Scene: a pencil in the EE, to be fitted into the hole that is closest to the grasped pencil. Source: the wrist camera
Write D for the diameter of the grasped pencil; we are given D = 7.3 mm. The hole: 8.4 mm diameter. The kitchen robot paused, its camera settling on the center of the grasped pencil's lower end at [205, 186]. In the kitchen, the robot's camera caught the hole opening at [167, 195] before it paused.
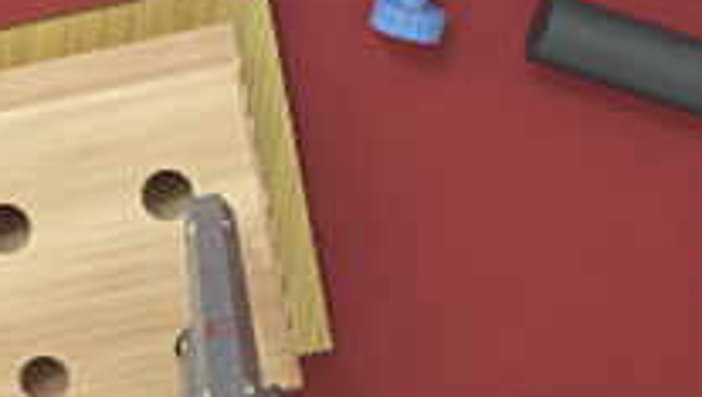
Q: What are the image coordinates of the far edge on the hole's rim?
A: [168, 221]

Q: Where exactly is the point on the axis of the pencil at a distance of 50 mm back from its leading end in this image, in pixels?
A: [217, 288]

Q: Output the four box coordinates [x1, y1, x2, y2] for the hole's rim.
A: [140, 169, 194, 221]

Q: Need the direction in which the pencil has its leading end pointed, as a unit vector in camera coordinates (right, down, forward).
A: [-0.01, -0.42, 0.91]

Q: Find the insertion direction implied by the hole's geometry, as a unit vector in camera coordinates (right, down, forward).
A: [0.00, -0.45, 0.89]

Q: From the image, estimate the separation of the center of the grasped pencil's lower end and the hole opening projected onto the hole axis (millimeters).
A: 12.4 mm

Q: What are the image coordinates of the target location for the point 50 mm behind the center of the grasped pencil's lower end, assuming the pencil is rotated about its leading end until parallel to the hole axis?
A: [213, 302]

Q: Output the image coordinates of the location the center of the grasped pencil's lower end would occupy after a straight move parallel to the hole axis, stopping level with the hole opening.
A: [204, 163]

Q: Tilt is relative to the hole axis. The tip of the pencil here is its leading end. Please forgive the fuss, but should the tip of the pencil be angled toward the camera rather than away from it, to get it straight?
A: Yes

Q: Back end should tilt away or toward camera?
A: away

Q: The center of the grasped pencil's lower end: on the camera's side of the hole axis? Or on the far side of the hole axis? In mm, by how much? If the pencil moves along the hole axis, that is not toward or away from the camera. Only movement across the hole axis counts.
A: camera's side, 4.9 mm

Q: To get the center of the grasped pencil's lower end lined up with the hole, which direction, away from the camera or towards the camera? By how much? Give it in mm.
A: away, 4.9 mm

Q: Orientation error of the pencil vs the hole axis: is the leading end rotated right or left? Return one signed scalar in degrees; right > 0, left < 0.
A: -1

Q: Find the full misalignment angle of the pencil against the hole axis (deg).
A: 2°
